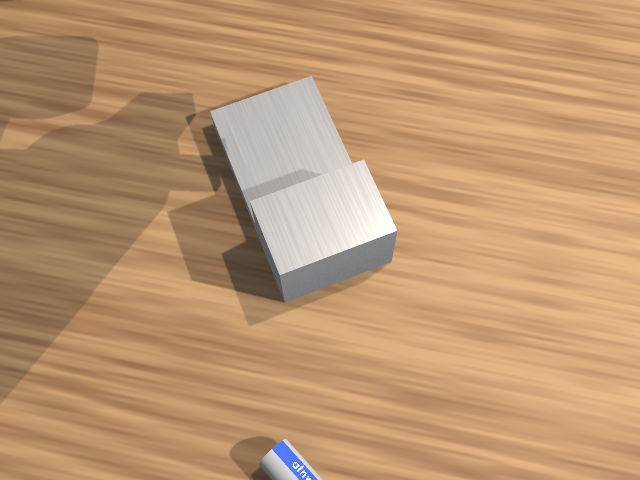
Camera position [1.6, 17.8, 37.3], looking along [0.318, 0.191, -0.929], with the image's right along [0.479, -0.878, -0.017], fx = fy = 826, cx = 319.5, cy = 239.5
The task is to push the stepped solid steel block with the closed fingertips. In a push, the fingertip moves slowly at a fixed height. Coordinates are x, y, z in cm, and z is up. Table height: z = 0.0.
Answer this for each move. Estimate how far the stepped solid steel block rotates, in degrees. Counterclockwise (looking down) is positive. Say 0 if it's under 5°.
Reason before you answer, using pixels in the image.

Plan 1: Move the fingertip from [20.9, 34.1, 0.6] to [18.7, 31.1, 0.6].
Center of mass: [308, 202]
Path: [234, 61] to [262, 116]
The line of the push goes through the center of mass.
That leaves almost no lever to turn it.
Answer: 0
